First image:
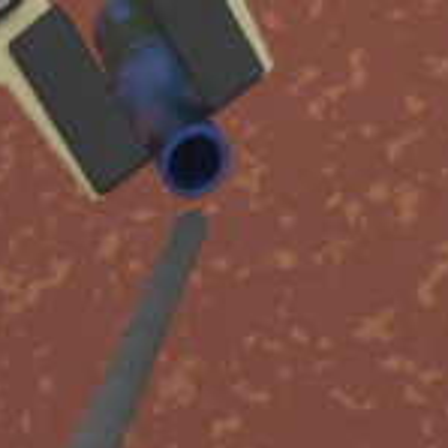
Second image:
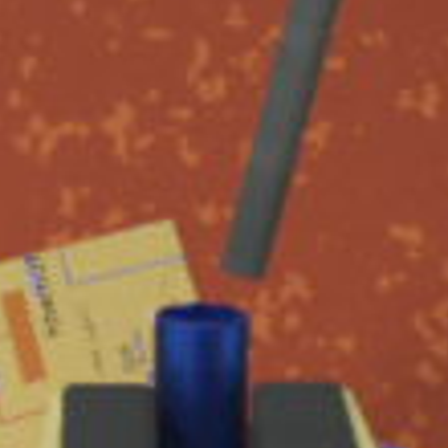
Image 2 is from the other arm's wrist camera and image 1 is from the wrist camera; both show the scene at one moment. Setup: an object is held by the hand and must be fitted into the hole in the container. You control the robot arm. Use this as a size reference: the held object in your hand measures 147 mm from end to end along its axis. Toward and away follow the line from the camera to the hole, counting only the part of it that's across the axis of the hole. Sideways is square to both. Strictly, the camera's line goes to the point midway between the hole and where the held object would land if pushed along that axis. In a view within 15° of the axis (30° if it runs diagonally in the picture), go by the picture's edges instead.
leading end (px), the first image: (191, 226)
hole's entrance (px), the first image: (194, 162)
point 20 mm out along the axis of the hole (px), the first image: (212, 195)
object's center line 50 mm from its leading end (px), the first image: (139, 346)
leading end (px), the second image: (242, 271)
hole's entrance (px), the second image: (201, 312)
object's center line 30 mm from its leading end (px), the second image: (310, 16)
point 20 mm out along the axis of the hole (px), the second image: (203, 132)
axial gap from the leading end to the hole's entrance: 3.1 mm
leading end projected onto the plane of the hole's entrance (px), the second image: (241, 297)
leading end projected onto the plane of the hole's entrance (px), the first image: (188, 221)
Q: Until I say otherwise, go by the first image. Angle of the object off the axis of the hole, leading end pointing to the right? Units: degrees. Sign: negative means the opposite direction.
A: 13
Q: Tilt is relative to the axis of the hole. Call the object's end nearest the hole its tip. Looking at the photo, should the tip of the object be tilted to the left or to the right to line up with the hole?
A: To the left.
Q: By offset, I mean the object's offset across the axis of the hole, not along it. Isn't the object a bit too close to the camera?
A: No
